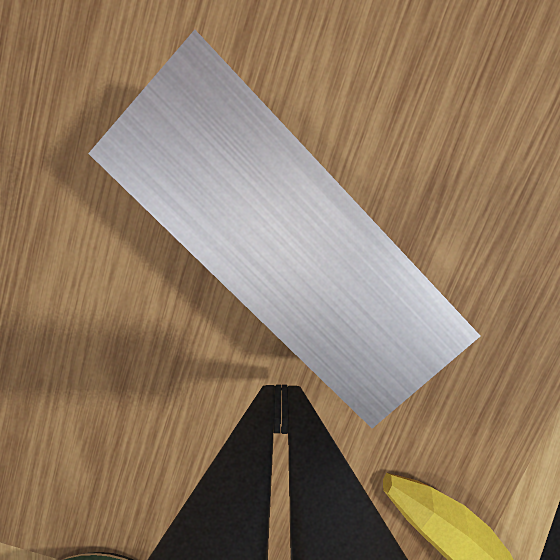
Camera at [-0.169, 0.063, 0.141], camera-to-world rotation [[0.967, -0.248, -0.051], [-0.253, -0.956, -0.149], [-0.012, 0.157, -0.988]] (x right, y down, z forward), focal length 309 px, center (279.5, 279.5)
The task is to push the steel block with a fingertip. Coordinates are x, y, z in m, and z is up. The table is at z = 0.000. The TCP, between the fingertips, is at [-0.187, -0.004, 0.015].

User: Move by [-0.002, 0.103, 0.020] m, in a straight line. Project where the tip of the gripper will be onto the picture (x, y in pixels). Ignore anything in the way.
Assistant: [194, 133]

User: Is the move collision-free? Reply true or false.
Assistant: false
